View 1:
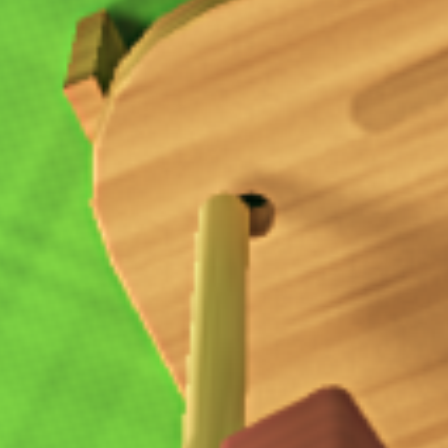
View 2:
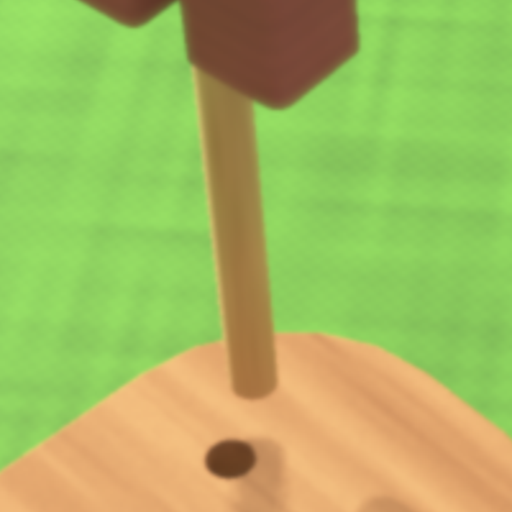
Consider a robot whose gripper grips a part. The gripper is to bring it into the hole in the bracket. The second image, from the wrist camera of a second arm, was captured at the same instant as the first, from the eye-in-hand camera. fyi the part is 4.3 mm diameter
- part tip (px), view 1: x=224, y=216
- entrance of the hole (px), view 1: x=251, y=216
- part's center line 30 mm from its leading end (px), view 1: x=215, y=404
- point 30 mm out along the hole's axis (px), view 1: x=252, y=402
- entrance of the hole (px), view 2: x=230, y=459
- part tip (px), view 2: x=253, y=381
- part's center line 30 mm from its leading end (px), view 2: x=226, y=119
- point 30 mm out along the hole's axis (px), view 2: x=195, y=215
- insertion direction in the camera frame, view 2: [-0.02, 0.64, 0.77]
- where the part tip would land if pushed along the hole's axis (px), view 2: x=259, y=429
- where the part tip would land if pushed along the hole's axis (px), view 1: x=224, y=181

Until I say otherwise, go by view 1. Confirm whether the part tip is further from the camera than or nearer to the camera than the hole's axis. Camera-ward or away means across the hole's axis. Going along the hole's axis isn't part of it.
nearer

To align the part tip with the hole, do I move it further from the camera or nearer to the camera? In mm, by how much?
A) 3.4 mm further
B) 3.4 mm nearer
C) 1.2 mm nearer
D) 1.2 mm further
A

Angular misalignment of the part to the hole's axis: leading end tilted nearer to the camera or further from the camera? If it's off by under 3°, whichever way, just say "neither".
neither
